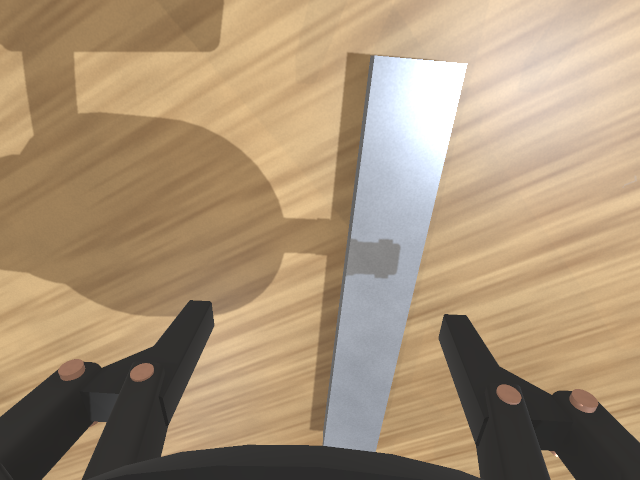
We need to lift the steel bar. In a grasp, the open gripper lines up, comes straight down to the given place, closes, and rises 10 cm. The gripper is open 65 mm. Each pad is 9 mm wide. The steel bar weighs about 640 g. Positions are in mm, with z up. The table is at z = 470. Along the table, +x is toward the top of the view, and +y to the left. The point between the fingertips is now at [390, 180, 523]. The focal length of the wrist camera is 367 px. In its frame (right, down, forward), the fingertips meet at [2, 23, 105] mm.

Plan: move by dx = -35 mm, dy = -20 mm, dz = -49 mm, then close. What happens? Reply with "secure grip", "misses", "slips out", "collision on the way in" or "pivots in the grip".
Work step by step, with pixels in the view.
Open fingertips: [302, 308] and [448, 317]
Their height above the table: 5 mm
Way in: clear.
The fingers overlap it by 11 mm from their tips.
Width at the pads: 27 mm
Once gripped, the pads press on it head-on.
Weight: about 640 g
Center of mass: [372, 305], 7 mm horizontally from the middle of where it's gripped
The pads can hold that.
Answer: secure grip

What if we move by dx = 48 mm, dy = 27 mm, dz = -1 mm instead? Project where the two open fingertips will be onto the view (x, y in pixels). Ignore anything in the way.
[70, 142] and [349, 154]

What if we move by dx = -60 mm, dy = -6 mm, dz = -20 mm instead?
[261, 401] and [420, 411]

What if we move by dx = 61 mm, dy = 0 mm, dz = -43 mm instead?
[229, 75] and [435, 83]

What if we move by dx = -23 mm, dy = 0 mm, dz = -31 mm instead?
[245, 310] and [412, 319]
